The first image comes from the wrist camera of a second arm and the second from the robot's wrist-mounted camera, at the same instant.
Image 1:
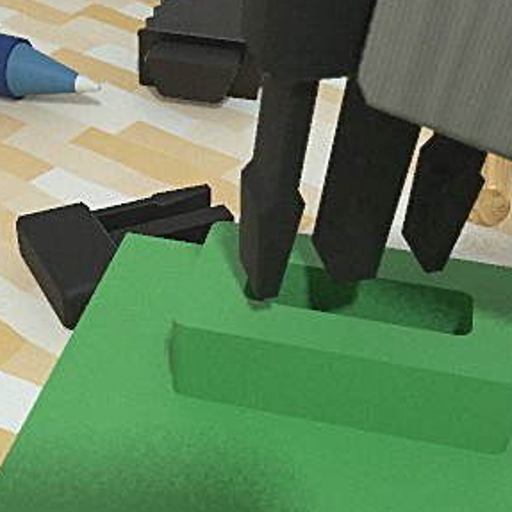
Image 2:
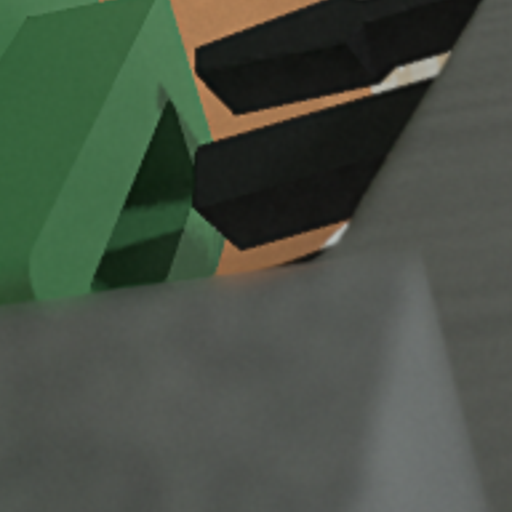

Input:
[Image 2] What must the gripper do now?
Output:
Swing the held buckle's tail end 4 degrees toward the bottom of the picture and 7 degrees away from the viewer, pivoting on its tip. Twist it 31 degrees clockwise, as seen from its tail end. Shift the held buckle 1.2 mm toward the bottom of the picture and 2.3 mm toward the viewer. Then push it straight in.
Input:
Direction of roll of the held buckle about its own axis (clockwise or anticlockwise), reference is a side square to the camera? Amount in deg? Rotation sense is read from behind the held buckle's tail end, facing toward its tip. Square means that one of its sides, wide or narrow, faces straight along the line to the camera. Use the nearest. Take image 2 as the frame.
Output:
clockwise, 32 degrees
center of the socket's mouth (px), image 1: [358, 295]
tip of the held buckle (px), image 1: [342, 262]
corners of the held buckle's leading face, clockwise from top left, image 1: [237, 254], [418, 228], [445, 270], [257, 300]
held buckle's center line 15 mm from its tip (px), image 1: [370, 155]
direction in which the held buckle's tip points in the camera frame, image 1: [-0.09, 0.60, 0.80]
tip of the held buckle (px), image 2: [213, 200]
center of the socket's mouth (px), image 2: [149, 232]
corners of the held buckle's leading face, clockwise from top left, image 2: [194, 44], [237, 90], [233, 371], [184, 332]
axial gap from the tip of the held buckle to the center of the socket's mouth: 4.2 mm
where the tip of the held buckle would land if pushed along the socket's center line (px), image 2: [157, 213]
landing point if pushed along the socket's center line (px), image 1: [337, 291]
